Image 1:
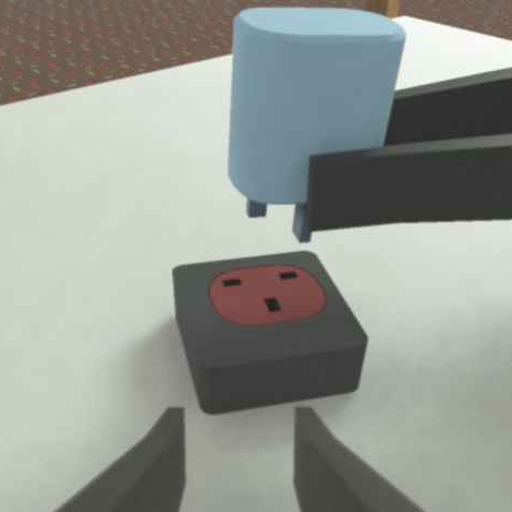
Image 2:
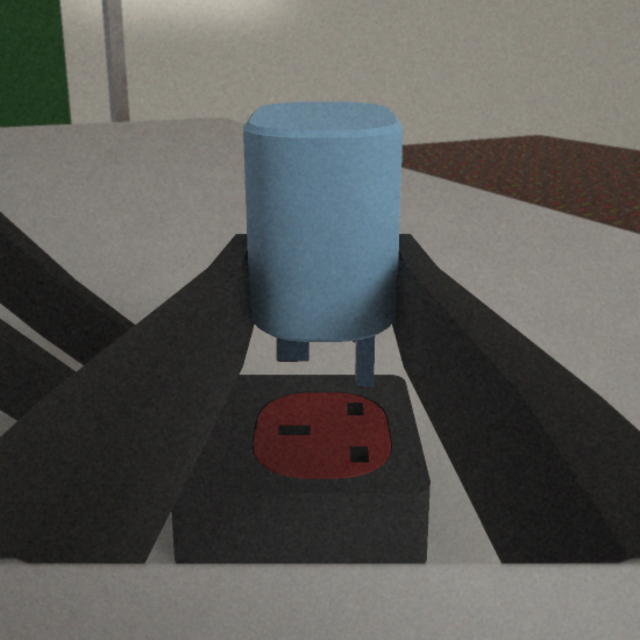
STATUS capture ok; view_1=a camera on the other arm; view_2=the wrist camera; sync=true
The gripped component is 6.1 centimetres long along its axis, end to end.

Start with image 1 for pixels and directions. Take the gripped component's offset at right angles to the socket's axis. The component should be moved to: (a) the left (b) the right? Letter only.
a
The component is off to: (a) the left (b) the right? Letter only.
b
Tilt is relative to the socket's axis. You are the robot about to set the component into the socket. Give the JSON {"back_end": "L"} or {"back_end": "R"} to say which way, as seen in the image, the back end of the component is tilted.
{"back_end": "R"}
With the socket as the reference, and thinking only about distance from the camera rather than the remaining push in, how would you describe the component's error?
Further from the camera than the target
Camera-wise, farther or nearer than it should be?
Farther
